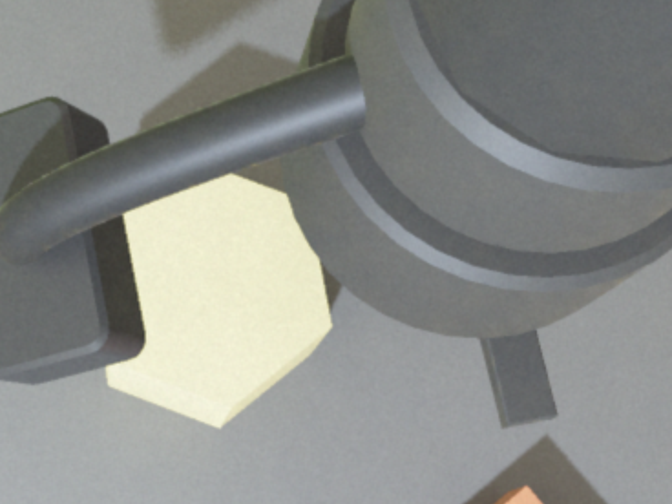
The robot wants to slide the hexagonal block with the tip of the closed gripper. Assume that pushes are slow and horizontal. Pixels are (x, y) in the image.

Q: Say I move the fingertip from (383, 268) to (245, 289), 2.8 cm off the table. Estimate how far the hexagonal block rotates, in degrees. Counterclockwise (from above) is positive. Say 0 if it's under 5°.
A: 0

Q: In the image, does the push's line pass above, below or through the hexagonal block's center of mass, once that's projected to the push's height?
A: Through it

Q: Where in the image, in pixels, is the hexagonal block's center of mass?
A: (204, 297)
